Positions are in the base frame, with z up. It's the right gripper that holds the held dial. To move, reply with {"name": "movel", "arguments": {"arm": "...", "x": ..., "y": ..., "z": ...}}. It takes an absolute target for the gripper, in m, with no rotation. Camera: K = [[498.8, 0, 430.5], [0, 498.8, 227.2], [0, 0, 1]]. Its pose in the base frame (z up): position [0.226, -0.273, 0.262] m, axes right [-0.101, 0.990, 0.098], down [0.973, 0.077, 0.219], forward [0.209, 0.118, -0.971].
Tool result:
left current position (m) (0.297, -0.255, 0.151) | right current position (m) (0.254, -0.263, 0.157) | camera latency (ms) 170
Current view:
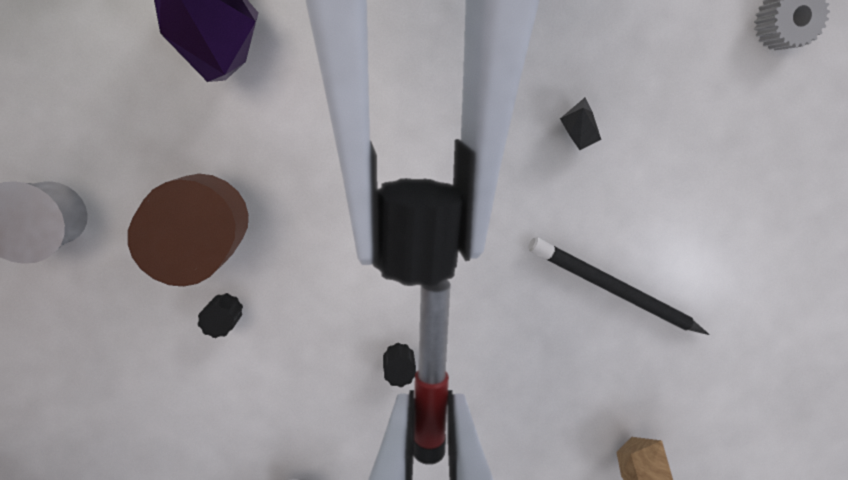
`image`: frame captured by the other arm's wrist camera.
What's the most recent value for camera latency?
170 ms
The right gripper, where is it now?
(0.254, -0.263, 0.157)
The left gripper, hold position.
{"name": "movel", "arguments": {"arm": "left", "x": 0.297, "y": -0.255, "z": 0.151}}
